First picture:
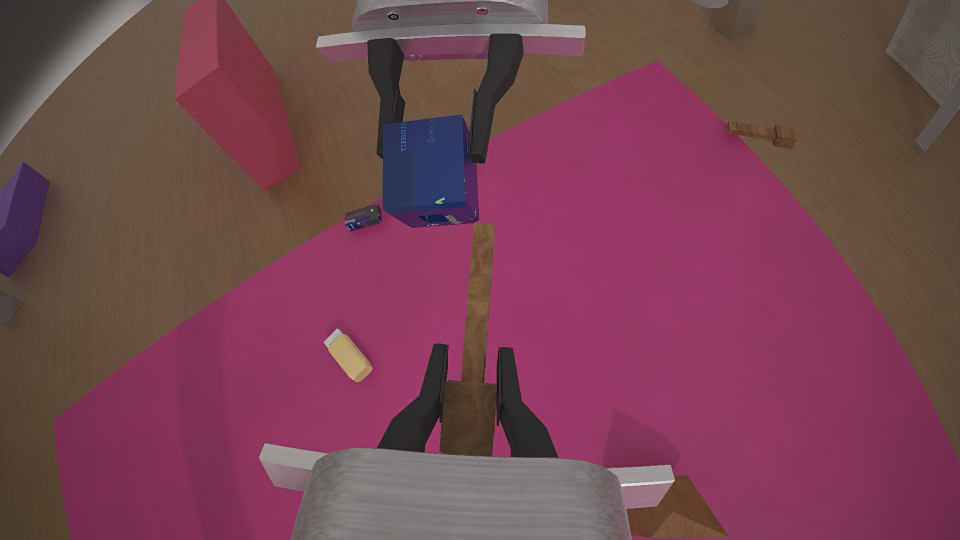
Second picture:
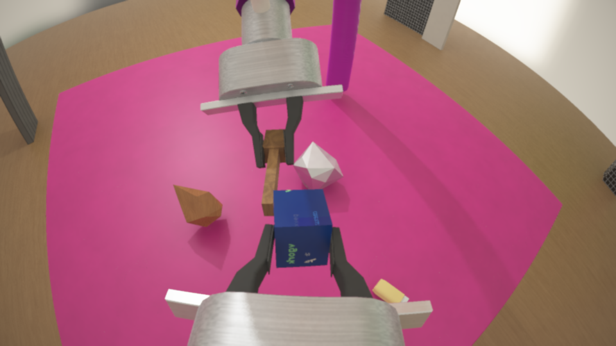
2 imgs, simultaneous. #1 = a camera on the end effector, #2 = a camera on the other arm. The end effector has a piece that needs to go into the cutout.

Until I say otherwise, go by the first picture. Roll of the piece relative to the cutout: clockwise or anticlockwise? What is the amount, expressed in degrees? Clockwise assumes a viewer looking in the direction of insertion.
Clockwise, 5°
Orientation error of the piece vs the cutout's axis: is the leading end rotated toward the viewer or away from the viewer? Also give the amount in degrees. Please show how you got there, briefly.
If it were straight, the piece would be seen about 79° from end-on
It's seen about 70° from end-on
Its back end leans 79 - 70 = 9° toward the viewer, so its leading end points away from the viewer
Answer: Away, 9°
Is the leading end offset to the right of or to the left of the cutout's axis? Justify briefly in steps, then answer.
Leading end at x=484, y=229, cutout at x=434, y=218
Gap along the axis ≈ 4.4 mm
Pushed straight in, it lands at x=484, y=216
Its miss has a component of 49.7 px to the right
Scale that way ≈ 2.82 px/mm
Offset = 49.7 / 2.82 = 17.6 mm
Answer: Right
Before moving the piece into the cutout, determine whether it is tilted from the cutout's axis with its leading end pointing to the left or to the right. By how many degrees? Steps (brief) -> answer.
Leading end at x=484, y=229
50 mm back along its center line: x=473, y=371
If it were straight, that would be at x=491, y=370
The difference has a component of 18.6 px to the left
At about 2.94 px/mm, that's 18.6 / 2.94 = 6.3 mm
Its back end leans asin(6.3 / 50) = 7° that way, so its leading end points to the right
Answer: Right, 7°
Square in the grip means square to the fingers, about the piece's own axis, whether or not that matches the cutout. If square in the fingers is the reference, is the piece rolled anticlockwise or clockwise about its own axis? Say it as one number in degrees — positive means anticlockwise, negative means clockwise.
+4
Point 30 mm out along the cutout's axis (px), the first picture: x=437, y=303
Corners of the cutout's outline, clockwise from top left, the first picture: x=417, y=215, x=441, y=213, x=450, y=221, x=427, y=223
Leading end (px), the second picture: x=268, y=210
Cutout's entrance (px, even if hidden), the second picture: x=297, y=209
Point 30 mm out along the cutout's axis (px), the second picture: x=293, y=181
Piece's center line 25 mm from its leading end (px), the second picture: x=271, y=181
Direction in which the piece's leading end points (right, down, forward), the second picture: [0.01, 0.67, -0.75]
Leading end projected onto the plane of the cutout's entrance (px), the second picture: x=268, y=214
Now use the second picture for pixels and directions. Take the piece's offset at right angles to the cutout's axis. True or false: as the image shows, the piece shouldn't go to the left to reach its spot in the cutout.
True
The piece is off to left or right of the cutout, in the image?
Left
